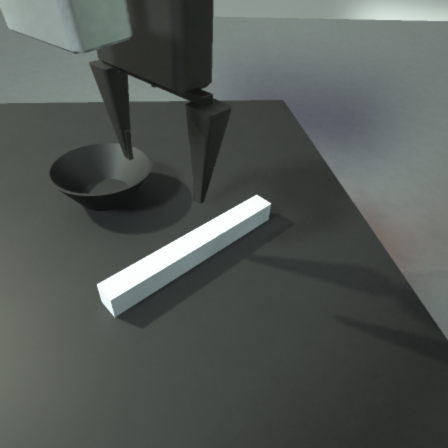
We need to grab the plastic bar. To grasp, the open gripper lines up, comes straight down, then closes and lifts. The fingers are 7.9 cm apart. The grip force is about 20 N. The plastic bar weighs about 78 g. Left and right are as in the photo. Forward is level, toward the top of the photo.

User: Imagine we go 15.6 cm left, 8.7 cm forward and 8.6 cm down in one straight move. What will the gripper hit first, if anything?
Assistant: The bowl
